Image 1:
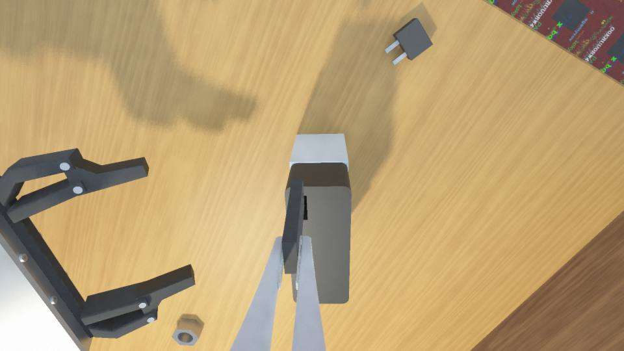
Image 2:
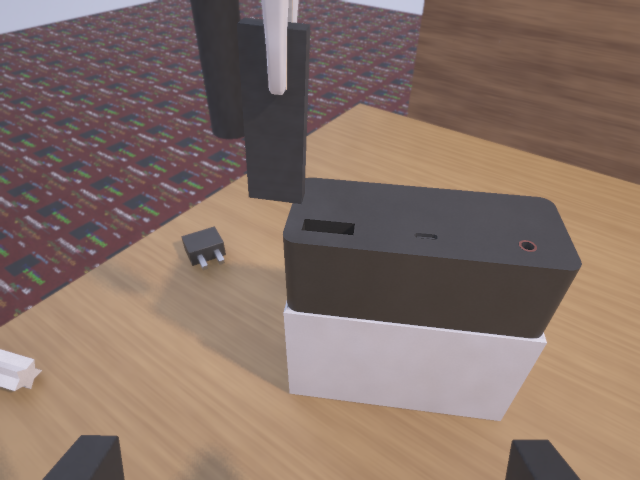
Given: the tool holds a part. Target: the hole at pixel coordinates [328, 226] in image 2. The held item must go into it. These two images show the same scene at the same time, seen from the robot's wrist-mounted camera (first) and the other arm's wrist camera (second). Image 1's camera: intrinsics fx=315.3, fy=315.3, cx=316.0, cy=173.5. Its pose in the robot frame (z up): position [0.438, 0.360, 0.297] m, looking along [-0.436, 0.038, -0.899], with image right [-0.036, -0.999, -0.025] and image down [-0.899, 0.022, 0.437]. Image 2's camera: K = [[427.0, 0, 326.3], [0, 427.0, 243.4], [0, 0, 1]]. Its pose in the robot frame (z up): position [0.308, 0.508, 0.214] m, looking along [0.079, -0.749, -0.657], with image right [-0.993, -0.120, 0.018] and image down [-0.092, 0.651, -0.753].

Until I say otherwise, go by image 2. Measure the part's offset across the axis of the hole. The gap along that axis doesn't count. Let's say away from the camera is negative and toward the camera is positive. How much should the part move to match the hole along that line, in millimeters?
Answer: +3 mm
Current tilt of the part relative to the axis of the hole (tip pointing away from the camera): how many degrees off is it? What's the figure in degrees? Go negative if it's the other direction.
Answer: 0
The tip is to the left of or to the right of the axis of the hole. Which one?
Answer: Left
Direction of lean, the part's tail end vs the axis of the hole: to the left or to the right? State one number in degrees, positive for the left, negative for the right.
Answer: -3
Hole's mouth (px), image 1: (301, 208)
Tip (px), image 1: (298, 192)
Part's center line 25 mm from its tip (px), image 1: (295, 215)
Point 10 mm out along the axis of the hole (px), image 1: (300, 216)
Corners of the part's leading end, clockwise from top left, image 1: (291, 179), (302, 178), (304, 205), (293, 205)
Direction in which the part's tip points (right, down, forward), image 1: [0.01, -0.48, 0.88]
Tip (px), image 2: (277, 196)
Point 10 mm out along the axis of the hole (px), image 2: (329, 206)
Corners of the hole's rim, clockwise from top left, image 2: (304, 218), (355, 223), (353, 235), (301, 230)
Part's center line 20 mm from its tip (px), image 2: (276, 147)
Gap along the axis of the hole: 13 mm
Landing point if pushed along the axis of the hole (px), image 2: (279, 223)
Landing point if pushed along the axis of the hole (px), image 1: (299, 183)
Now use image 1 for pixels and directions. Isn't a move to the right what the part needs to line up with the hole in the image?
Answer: Yes
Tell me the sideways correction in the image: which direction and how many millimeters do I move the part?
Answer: Right, 4 mm
